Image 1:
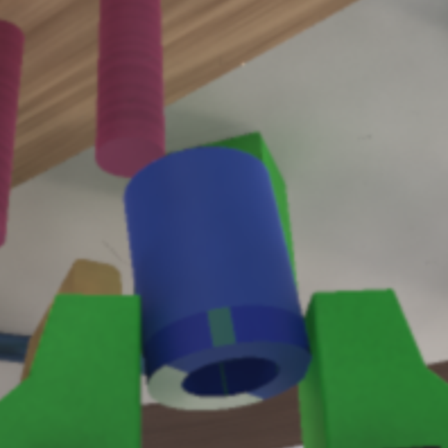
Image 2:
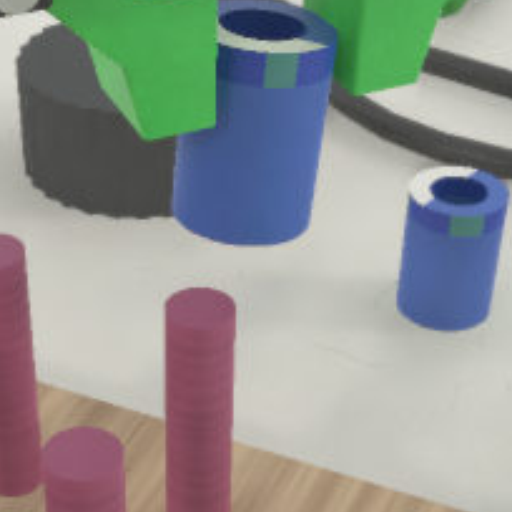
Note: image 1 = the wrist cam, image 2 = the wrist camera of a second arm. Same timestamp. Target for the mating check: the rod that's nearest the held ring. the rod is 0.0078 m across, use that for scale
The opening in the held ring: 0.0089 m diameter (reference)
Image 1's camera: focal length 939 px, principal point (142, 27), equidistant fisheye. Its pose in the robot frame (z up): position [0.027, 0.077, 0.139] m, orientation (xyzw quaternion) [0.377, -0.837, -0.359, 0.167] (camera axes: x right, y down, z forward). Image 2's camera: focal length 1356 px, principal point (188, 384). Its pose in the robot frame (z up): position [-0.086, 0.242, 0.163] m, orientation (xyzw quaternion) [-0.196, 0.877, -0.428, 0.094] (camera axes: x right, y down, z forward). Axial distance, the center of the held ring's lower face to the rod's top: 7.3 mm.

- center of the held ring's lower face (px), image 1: (196, 189)
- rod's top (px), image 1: (130, 158)
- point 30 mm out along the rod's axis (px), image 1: (131, 417)
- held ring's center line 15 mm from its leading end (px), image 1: (220, 320)
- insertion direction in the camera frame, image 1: [-0.01, -0.73, 0.69]
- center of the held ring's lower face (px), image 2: (240, 215)
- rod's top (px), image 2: (199, 307)
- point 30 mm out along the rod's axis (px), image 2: (202, 42)
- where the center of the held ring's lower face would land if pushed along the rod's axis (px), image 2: (238, 272)
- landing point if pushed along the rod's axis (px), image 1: (193, 132)
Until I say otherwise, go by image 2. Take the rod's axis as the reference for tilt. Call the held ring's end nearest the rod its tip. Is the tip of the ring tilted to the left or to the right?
The tip is tilted to the left.
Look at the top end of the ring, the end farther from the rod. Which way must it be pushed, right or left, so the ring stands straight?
Left
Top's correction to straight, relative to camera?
4° toward the camera.
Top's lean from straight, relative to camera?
4° away from the camera.
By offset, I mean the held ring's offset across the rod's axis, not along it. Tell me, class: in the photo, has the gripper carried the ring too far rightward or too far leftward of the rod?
It has carried it too far rightward.
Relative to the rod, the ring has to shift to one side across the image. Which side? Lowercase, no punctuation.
left
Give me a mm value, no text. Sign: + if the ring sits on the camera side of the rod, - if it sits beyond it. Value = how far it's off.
-7.0
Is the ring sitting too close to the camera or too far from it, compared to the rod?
Too far
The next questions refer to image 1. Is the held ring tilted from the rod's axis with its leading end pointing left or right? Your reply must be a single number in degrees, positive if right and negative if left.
-6
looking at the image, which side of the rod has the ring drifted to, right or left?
right
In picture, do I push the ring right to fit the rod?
No
